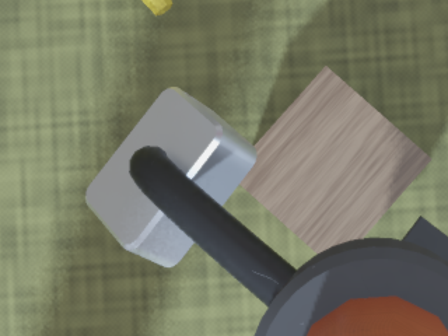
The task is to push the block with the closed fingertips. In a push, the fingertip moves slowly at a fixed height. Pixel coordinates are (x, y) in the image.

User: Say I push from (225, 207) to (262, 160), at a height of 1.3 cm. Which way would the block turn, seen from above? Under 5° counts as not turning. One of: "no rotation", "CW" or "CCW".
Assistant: CW

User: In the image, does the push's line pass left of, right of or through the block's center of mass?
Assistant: Left of it

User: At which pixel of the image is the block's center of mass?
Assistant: (332, 167)

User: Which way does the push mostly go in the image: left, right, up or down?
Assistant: up
